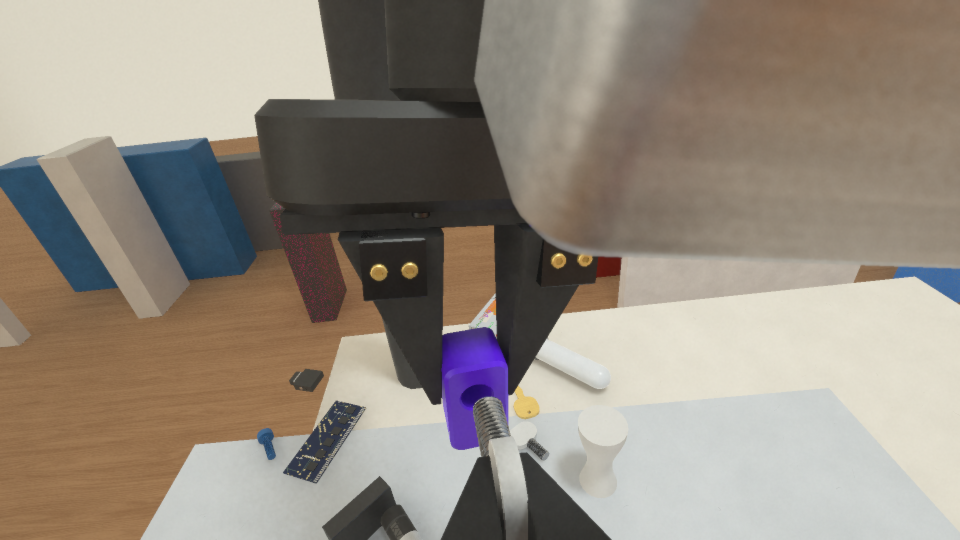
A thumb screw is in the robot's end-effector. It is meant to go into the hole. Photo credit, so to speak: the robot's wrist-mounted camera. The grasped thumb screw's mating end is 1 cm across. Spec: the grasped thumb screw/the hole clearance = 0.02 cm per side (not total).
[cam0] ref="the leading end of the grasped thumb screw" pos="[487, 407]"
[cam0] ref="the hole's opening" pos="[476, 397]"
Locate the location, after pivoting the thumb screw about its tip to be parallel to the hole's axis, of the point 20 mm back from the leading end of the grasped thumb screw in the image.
[503, 460]

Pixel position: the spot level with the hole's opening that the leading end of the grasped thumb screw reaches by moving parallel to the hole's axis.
[484, 398]

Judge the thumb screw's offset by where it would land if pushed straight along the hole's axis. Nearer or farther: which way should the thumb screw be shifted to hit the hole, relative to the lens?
Nearer

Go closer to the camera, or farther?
Closer.

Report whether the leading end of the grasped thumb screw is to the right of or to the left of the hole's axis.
right

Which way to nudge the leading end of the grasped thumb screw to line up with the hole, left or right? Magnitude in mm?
left, 2.3 mm

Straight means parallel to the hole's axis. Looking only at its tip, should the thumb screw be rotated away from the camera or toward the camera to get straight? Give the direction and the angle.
Toward the camera, 4°

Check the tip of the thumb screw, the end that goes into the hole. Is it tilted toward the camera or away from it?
Away from it

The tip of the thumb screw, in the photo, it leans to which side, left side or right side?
right

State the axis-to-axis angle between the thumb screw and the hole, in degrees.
5 degrees
